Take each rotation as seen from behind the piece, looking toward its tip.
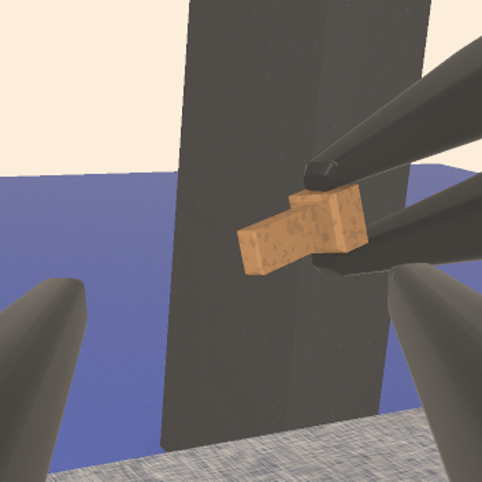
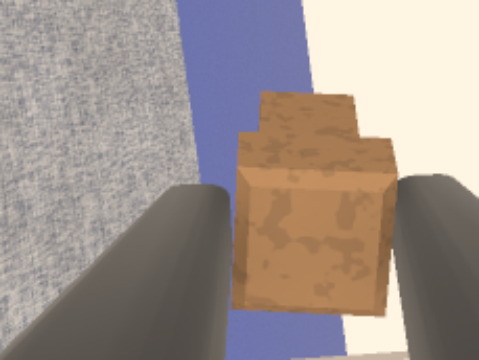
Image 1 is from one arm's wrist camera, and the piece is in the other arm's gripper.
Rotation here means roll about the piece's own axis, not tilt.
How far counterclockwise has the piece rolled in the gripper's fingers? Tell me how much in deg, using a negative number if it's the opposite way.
-5.5
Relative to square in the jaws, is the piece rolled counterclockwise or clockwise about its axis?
clockwise
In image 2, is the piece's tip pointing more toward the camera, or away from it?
away
